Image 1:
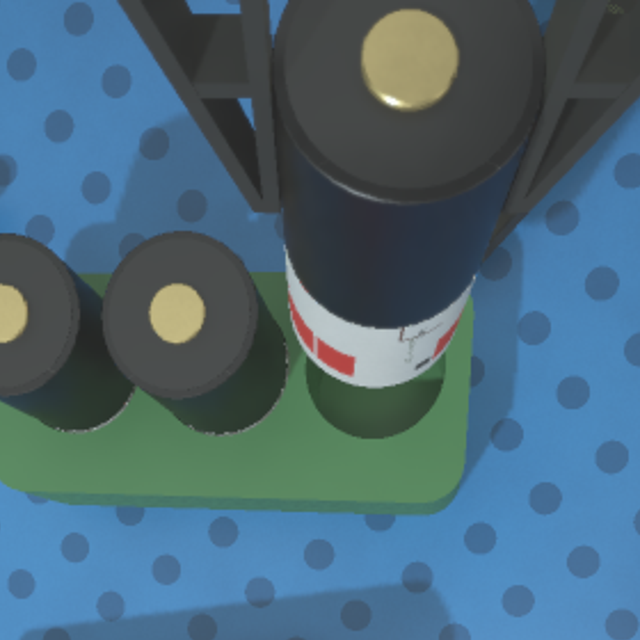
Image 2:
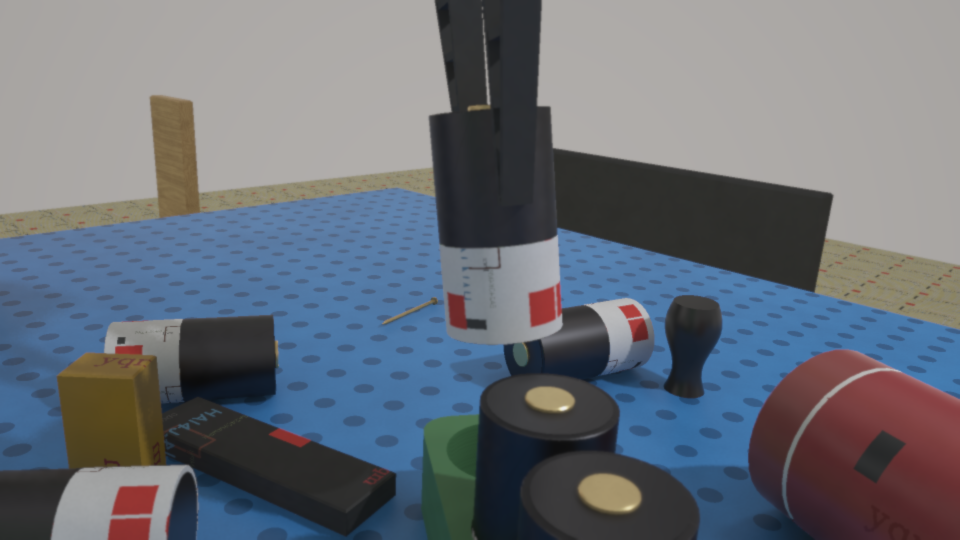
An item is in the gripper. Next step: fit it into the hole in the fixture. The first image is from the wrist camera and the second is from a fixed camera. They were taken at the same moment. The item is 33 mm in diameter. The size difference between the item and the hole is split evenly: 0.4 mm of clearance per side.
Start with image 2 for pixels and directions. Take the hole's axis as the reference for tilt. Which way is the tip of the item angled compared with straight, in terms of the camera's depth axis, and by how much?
Toward the camera, 6°
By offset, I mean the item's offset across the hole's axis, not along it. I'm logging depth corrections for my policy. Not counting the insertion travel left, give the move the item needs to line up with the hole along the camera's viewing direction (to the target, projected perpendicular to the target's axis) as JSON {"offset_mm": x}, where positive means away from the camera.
{"offset_mm": -2.0}
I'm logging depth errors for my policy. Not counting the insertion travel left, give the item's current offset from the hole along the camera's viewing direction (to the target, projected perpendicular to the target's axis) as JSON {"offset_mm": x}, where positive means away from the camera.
{"offset_mm": 2.0}
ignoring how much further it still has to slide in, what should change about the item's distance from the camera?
make it closer
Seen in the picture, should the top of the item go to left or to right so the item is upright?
right
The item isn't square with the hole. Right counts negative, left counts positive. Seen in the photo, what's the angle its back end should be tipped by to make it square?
-7°
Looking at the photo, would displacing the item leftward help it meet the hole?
No
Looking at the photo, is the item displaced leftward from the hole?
Yes
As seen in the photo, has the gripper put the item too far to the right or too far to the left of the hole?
It has put it too far to the left.
